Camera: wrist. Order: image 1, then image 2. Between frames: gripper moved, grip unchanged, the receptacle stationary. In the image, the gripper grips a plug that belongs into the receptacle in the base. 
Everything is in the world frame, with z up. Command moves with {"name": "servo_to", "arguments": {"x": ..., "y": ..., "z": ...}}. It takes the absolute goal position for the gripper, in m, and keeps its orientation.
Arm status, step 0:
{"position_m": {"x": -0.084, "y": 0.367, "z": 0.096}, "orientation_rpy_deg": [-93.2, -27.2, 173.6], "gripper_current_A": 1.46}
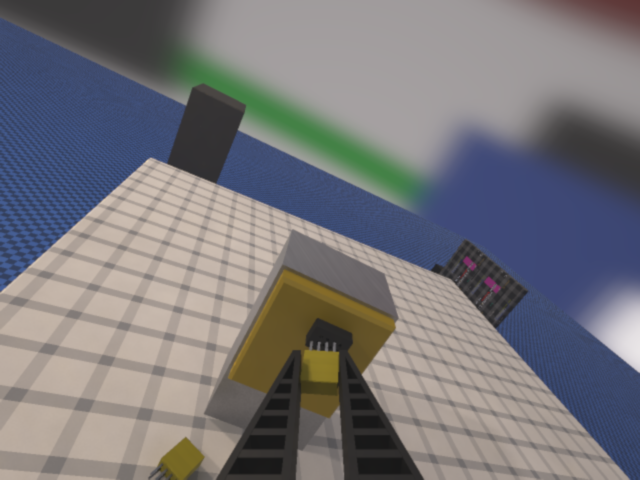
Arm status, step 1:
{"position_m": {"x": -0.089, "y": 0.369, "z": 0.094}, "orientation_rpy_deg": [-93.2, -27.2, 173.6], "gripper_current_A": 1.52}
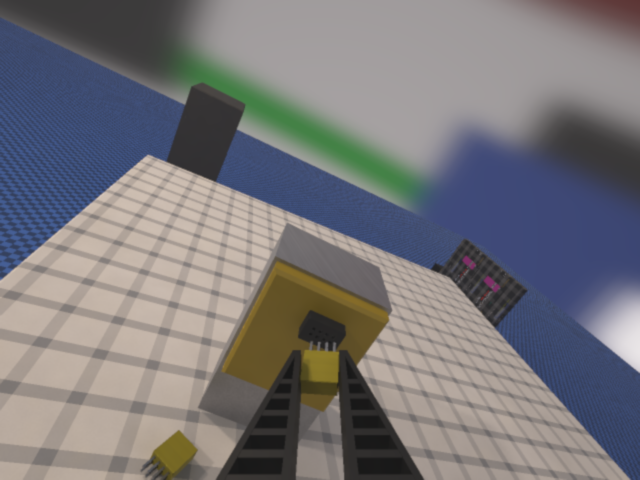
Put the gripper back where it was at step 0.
{"name": "servo_to", "arguments": {"x": -0.084, "y": 0.367, "z": 0.096}}
